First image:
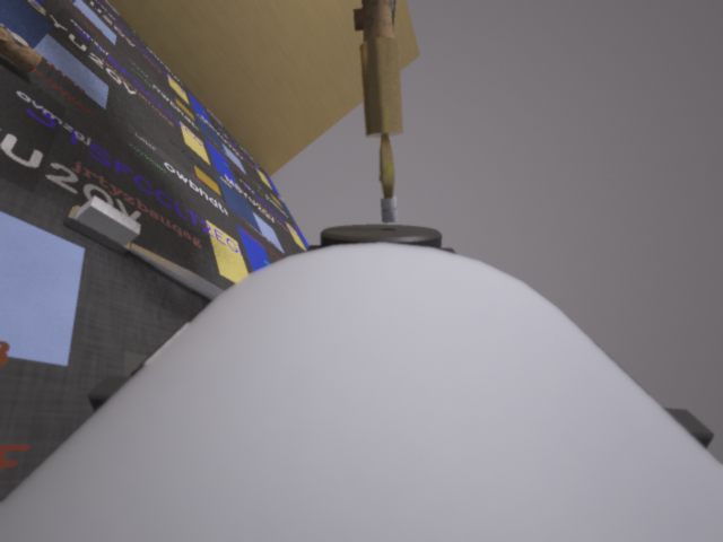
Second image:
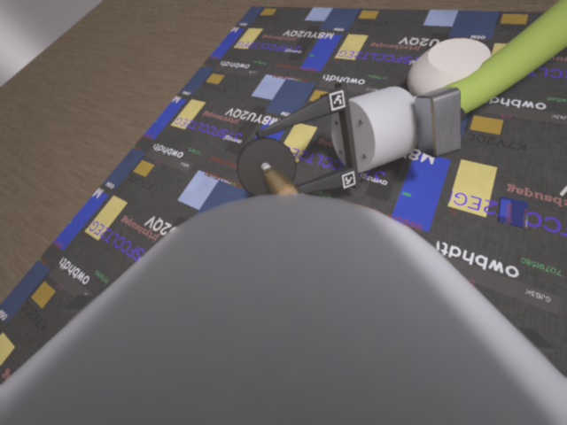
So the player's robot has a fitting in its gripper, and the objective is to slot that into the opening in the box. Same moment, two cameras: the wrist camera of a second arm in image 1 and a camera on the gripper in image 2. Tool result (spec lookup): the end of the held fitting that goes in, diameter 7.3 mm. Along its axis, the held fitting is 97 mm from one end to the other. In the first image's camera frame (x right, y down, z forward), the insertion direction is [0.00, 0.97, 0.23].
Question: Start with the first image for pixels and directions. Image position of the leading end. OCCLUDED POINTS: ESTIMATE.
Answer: (389, 221)
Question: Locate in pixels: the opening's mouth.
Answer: (388, 229)
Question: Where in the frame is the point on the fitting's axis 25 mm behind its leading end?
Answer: (386, 166)
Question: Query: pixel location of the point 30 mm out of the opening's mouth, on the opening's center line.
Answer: (389, 163)
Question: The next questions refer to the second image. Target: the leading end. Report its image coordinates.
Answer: (265, 166)
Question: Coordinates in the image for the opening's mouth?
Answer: (264, 166)
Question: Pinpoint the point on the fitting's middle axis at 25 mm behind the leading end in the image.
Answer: (271, 174)
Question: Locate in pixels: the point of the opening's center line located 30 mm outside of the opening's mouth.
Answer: (269, 173)
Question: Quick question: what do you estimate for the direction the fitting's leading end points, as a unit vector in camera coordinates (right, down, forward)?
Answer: [-0.26, -0.42, 0.87]
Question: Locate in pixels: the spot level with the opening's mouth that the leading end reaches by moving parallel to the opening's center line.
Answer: (264, 165)
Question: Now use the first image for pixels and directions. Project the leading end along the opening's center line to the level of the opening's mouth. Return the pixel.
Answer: (389, 229)
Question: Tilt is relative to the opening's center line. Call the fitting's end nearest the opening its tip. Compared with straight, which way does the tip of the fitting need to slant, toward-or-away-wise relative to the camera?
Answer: Toward the camera
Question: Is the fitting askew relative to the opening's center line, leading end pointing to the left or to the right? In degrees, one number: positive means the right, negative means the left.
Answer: 5
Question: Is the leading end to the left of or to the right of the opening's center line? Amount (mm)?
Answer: 1 mm right
